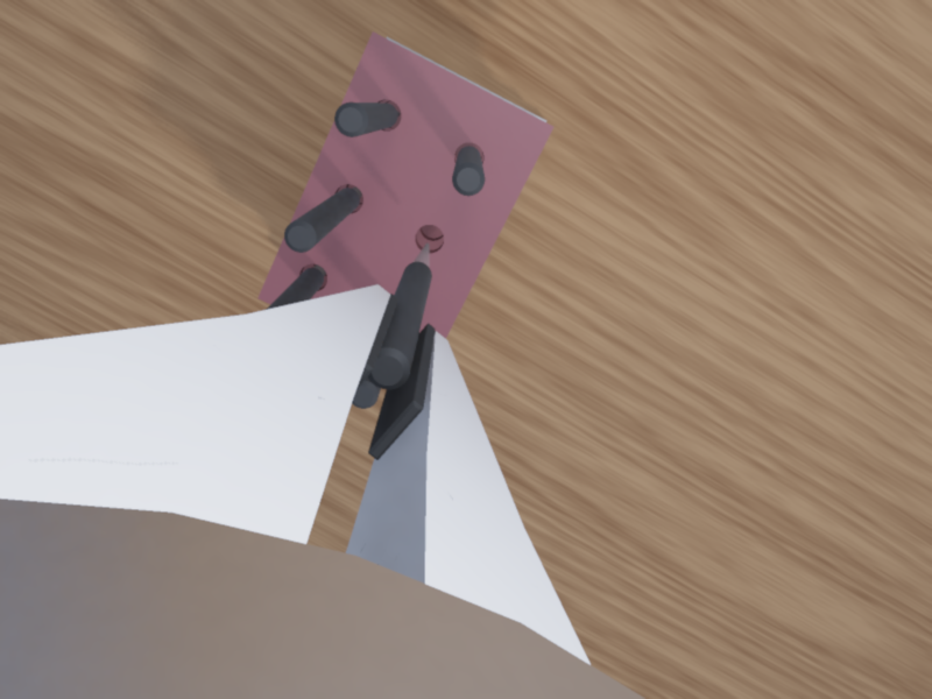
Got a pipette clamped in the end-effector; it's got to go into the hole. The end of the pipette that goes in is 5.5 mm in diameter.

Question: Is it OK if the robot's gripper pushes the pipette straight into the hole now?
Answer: Yes. It's lined up and straight, so slide it straight in.
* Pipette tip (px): (427, 244)
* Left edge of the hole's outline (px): (415, 239)
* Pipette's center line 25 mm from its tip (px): (422, 261)
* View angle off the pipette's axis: 10°

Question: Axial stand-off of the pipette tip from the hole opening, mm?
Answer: Hard to tell when looking along the axis: about 2 to 27 mm. A look from the side would help.
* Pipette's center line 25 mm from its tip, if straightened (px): (422, 261)
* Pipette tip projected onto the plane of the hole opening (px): (429, 239)
